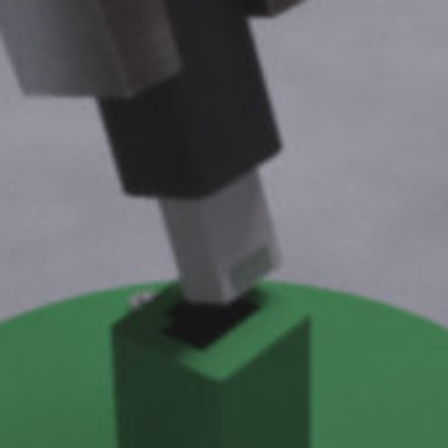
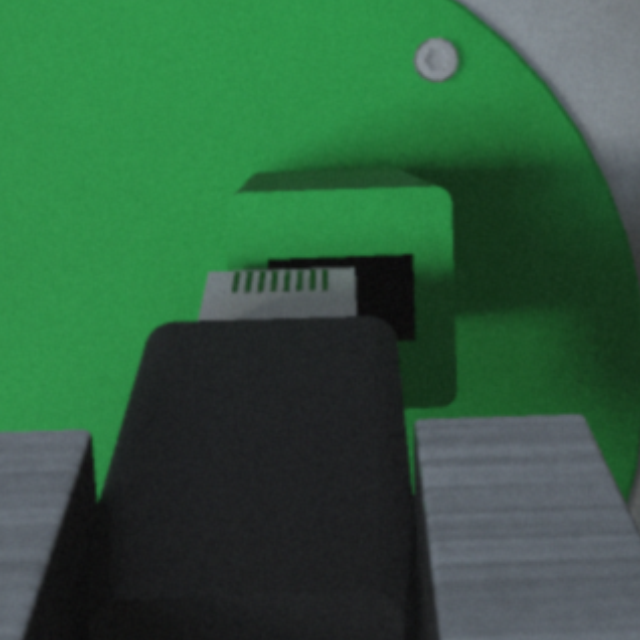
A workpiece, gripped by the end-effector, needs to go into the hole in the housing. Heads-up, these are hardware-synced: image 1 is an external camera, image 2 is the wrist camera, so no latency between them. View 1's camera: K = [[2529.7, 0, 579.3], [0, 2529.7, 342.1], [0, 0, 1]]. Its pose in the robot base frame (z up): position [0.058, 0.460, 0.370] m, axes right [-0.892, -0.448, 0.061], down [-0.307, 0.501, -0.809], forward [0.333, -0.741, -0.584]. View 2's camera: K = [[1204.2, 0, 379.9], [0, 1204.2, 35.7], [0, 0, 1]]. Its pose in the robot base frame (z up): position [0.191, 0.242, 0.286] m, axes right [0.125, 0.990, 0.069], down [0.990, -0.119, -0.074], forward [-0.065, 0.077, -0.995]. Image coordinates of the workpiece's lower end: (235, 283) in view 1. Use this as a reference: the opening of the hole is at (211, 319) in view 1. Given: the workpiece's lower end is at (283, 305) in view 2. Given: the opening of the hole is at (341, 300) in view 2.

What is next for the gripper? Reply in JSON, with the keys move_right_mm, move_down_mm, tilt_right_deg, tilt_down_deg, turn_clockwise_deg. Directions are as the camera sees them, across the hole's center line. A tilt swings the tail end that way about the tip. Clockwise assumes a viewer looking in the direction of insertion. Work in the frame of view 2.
{"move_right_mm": 4.9, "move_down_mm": 0.0, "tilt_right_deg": 2, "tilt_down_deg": -19, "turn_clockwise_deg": 0}
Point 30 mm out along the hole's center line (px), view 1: (205, 113)
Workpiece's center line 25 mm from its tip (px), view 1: (183, 98)
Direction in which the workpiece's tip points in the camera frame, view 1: [0.20, 0.90, 0.39]
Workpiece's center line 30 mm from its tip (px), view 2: (262, 558)
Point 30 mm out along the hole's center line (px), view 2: (360, 373)
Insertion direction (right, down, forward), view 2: [-0.07, 0.07, 0.99]
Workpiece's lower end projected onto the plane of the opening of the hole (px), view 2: (283, 300)
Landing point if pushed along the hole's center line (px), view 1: (236, 302)
